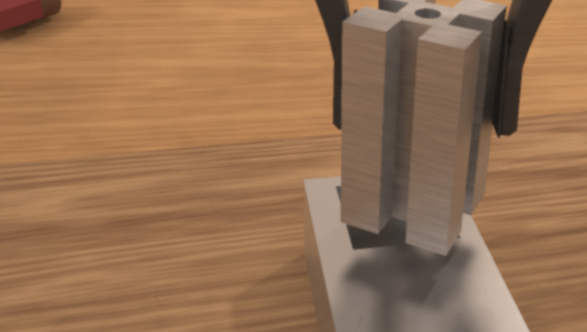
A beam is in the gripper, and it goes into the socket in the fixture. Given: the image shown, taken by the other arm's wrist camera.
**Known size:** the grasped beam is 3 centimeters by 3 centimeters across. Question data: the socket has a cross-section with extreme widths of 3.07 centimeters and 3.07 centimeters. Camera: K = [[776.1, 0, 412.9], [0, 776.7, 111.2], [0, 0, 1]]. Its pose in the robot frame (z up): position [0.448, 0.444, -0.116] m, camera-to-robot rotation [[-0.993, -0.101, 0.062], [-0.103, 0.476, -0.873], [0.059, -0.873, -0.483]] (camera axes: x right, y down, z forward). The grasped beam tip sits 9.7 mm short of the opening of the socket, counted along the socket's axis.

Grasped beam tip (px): [414, 207]
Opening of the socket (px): [395, 211]
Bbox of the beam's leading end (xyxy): [340, 167, 484, 255]
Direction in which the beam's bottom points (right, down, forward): [-0.05, 0.87, 0.49]
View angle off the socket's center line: 54°
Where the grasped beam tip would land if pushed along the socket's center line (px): [412, 236]
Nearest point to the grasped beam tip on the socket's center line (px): [397, 183]
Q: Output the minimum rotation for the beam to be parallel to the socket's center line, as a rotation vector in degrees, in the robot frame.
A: [0, 0, 0]
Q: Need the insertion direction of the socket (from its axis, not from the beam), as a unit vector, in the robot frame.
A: [0.00, 0.00, -1.00]
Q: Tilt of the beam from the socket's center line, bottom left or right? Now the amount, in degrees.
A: 0°
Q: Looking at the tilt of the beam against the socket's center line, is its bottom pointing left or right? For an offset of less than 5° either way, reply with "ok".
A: ok
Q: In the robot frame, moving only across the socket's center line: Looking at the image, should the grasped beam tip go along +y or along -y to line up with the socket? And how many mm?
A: -y, 11 mm
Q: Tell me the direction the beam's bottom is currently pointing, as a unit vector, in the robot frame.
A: [-0.01, 0.00, -1.00]
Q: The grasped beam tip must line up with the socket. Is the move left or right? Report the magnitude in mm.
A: Left, 5 mm
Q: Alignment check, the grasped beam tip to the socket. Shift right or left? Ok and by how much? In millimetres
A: Left, 5 mm
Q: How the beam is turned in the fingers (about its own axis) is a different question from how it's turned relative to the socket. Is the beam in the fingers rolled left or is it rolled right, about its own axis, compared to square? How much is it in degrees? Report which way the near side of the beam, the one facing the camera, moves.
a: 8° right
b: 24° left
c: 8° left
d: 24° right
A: b
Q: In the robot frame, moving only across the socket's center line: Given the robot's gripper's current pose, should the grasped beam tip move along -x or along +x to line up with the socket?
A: +x
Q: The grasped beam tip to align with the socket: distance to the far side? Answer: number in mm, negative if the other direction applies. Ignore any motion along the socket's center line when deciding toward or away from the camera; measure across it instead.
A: +11
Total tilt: 0°
